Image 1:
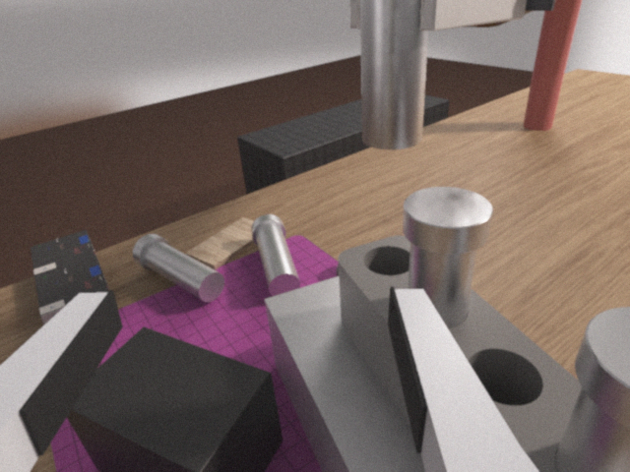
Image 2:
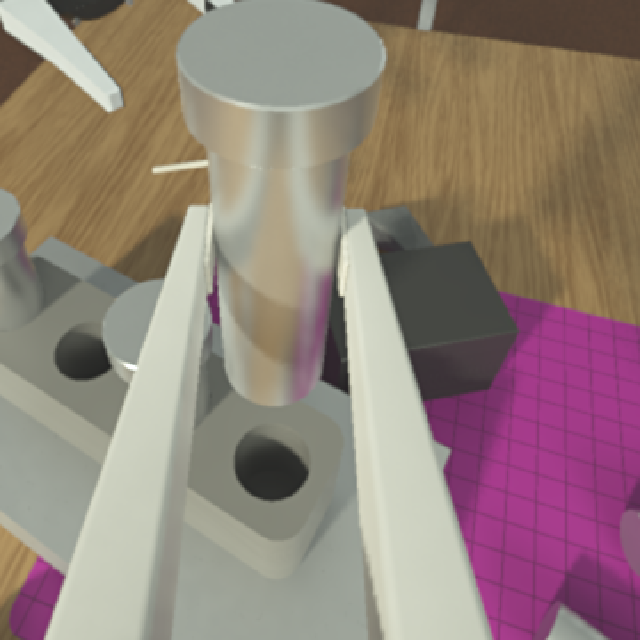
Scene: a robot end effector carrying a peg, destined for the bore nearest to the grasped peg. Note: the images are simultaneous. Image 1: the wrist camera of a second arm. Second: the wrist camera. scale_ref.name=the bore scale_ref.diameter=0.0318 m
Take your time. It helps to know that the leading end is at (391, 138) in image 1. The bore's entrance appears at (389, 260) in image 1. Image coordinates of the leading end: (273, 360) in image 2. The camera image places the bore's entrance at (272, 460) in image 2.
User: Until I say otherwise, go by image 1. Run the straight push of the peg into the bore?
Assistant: Yes. It's lined up and straight, so push it straight in.
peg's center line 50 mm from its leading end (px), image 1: (393, 36)
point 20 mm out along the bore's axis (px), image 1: (389, 232)
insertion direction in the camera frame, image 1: [0.07, 0.84, 0.53]
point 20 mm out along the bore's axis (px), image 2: (272, 439)
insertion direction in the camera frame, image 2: [-0.01, 0.70, 0.71]
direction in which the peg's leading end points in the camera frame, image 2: [-0.01, 0.71, 0.71]
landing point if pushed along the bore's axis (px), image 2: (271, 459)
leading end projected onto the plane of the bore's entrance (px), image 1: (388, 260)

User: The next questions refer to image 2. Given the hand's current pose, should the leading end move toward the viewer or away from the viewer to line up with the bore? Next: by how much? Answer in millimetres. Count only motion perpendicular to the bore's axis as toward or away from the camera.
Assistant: toward, 0.3 mm
